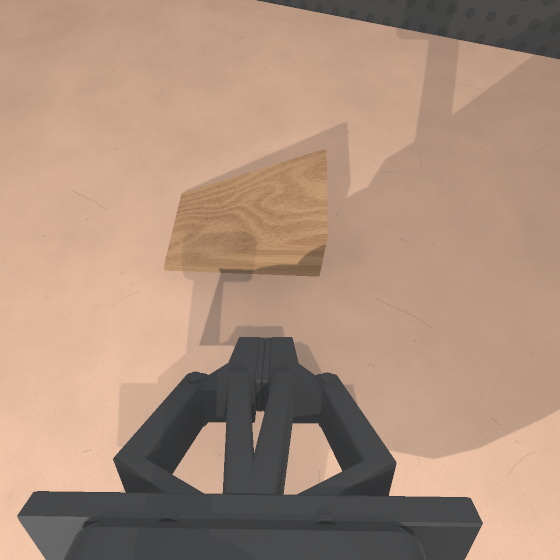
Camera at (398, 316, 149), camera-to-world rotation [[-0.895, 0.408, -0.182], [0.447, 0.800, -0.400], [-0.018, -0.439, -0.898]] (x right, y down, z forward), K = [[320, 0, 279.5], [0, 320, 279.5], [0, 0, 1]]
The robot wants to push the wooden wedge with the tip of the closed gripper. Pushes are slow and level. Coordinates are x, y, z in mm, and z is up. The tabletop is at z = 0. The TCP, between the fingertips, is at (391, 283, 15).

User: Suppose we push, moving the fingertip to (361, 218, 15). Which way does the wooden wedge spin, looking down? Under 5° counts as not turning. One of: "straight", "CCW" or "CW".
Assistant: straight

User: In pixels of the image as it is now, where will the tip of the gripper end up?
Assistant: (264, 214)

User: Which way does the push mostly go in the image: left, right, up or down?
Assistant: up

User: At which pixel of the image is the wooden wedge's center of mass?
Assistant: (265, 220)

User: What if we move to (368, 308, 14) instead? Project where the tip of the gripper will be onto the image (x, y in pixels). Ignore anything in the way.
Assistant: (342, 382)

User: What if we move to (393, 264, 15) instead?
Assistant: (243, 316)

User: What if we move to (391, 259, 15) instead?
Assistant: (243, 303)

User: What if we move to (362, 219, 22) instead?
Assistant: (263, 207)

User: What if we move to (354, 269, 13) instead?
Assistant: (324, 290)

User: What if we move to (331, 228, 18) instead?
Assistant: (324, 203)
